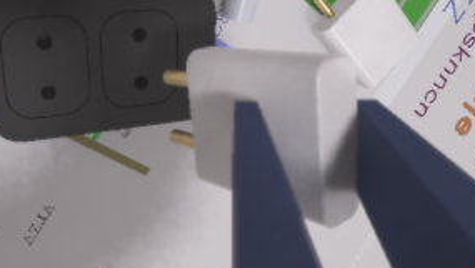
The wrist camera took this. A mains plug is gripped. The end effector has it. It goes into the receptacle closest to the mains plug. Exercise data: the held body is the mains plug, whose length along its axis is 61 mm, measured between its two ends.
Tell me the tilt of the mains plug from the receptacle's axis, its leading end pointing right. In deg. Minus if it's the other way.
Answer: -19
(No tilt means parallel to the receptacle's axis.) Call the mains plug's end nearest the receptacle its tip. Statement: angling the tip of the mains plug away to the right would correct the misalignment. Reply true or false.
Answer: true
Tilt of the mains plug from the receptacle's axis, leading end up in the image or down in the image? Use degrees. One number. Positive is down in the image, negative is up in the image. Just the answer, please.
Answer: +8
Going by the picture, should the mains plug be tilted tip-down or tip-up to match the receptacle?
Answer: tip-up
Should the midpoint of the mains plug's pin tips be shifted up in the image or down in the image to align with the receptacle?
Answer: up
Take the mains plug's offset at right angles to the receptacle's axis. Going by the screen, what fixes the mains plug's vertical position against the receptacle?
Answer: Bring it higher
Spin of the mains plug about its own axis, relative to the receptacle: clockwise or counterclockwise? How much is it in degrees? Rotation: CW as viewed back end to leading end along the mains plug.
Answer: counterclockwise, 1°
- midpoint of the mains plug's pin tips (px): (170, 106)
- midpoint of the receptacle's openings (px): (140, 59)
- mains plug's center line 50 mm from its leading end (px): (299, 134)
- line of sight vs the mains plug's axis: 38°
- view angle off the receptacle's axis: 21°
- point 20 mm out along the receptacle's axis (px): (155, 73)
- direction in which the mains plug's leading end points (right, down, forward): [-0.61, -0.09, 0.79]
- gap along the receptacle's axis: 42 mm
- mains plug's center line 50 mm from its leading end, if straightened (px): (241, 178)
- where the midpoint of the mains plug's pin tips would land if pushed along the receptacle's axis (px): (136, 71)
